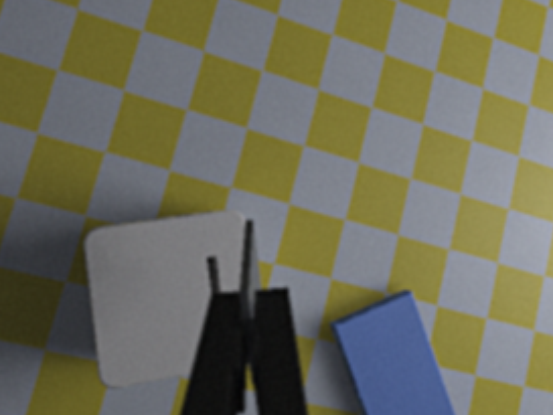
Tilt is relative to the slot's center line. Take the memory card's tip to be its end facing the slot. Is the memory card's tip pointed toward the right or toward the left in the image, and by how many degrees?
Toward the right, 12°
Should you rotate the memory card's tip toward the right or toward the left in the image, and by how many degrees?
Toward the left, 12°
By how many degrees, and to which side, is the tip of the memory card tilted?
12° to the right
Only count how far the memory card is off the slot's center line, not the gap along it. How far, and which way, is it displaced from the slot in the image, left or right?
6.2 mm right
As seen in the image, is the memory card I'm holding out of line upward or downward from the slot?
upward
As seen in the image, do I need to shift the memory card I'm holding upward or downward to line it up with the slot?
downward
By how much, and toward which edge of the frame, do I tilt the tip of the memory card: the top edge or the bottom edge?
26° toward the bottom edge
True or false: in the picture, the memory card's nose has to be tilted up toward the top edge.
False
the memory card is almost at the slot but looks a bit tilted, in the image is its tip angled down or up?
its tip is angled up.
